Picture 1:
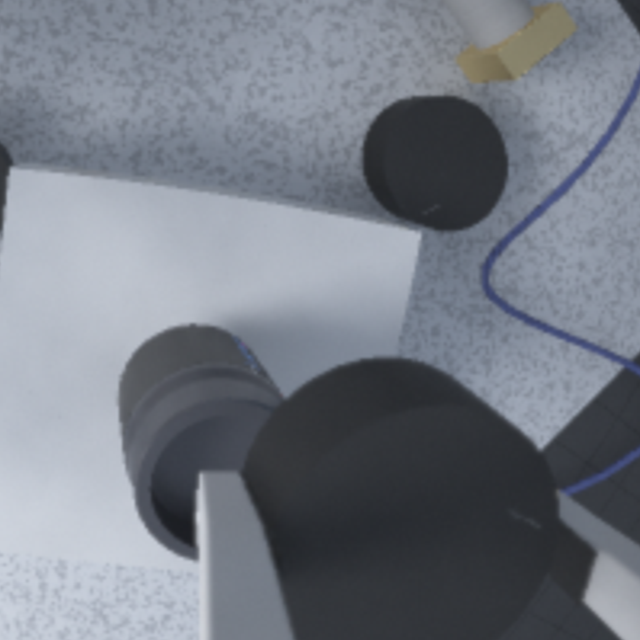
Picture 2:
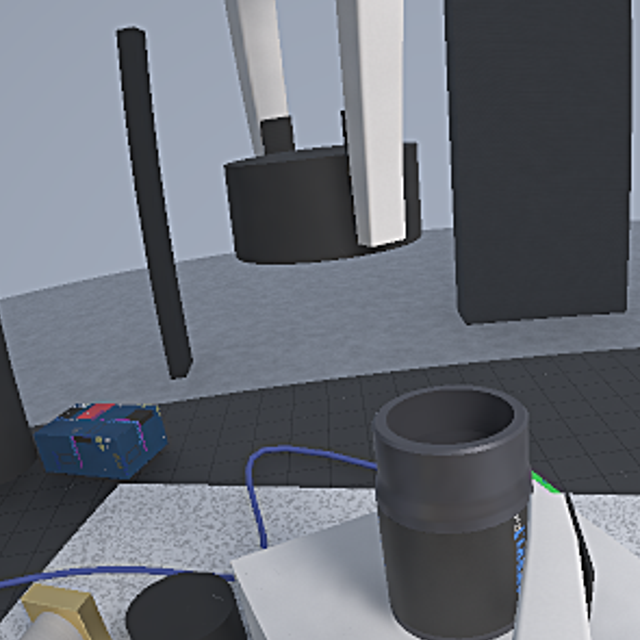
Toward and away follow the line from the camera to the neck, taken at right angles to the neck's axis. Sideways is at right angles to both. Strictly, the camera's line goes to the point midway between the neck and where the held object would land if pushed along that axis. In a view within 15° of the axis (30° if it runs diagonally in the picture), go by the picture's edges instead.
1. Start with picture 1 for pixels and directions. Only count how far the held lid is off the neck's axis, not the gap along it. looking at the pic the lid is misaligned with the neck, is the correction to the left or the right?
to the left

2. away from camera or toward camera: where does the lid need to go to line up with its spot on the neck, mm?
away from camera, 14.0 mm

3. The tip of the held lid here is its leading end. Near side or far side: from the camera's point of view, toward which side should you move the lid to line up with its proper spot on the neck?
Far side

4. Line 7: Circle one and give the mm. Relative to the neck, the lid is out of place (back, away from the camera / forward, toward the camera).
Forward, toward the camera, 14.0 mm
